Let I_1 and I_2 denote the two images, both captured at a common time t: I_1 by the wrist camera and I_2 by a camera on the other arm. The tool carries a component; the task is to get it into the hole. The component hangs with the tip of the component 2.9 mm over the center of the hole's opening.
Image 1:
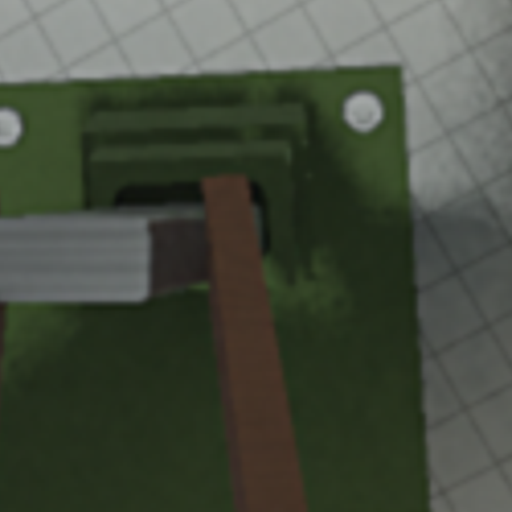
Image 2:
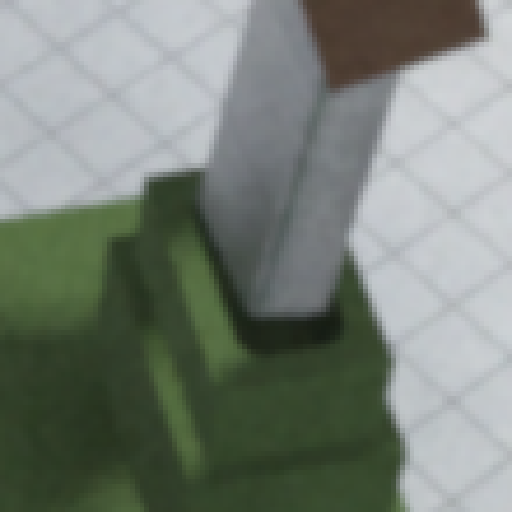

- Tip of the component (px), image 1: (194, 236)
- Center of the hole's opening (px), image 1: (191, 223)
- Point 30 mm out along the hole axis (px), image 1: (173, 284)
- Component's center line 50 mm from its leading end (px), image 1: (67, 258)
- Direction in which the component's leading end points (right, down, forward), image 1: [0.31, 0.16, 0.94]
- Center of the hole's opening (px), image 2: (267, 267)
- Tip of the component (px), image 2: (261, 252)
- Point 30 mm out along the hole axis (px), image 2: (308, 26)
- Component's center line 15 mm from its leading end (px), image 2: (302, 112)
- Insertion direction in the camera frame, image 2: [0.00, 0.59, 0.81]
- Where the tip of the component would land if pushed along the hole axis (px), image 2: (257, 274)
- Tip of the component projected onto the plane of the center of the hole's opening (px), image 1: (196, 231)

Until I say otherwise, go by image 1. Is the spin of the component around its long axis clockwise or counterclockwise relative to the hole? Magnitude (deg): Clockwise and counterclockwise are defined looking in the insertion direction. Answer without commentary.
0°

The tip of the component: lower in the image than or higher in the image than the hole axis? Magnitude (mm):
Lower, 1 mm

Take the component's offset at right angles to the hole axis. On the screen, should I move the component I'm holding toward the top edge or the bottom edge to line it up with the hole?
top

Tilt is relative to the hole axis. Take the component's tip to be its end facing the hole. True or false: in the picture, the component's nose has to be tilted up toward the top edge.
True

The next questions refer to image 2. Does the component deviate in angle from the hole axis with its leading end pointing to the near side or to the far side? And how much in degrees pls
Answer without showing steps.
Near side, 12°

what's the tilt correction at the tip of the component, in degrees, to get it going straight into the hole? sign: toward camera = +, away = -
-12°
